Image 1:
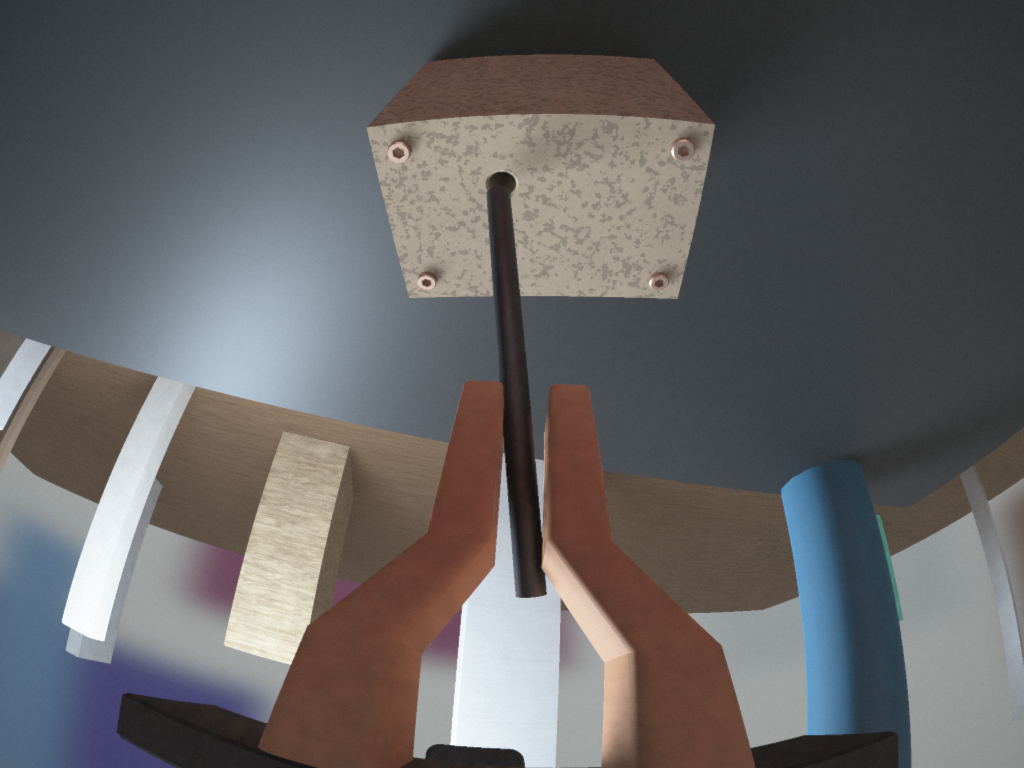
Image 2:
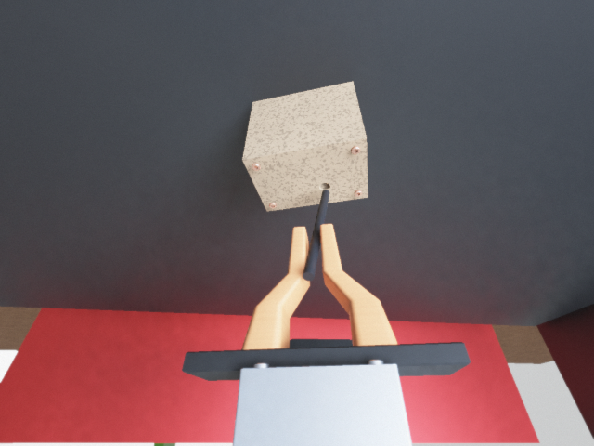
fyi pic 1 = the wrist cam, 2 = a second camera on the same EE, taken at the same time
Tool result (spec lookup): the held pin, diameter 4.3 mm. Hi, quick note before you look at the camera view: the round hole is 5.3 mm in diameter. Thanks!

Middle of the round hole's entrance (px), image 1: (502, 184)
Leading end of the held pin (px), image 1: (498, 193)
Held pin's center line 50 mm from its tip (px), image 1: (521, 477)
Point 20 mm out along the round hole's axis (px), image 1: (493, 243)
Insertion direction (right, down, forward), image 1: [0.05, -0.79, 0.61]
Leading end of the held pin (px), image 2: (326, 192)
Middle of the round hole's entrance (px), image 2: (324, 186)
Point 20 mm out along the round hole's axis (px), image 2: (327, 214)
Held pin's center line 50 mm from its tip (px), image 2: (314, 248)
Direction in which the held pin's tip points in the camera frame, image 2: [0.18, -0.55, 0.82]
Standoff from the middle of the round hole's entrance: 4.3 mm
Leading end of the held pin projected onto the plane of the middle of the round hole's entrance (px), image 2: (325, 187)
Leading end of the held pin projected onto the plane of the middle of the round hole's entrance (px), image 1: (500, 182)

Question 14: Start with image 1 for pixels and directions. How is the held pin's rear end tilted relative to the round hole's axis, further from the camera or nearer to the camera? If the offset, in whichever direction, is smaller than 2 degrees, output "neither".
Further

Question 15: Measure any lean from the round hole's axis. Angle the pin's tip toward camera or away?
away

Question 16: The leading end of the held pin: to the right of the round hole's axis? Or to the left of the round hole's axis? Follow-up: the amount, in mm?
Left, 0.4 mm

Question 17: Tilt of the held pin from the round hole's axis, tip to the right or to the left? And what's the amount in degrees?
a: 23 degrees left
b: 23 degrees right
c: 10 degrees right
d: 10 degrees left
d

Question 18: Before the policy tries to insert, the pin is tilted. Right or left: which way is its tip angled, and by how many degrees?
Left, 10 degrees

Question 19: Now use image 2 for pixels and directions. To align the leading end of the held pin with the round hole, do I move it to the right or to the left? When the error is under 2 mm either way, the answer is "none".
none
